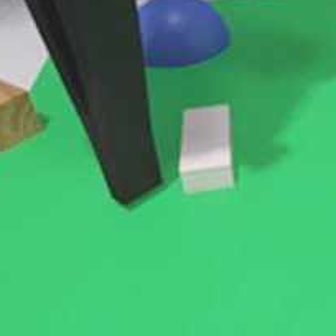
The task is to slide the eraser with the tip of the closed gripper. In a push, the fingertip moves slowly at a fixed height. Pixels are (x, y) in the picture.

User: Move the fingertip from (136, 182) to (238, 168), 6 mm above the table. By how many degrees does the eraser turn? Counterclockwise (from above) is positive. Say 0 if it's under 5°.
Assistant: 52
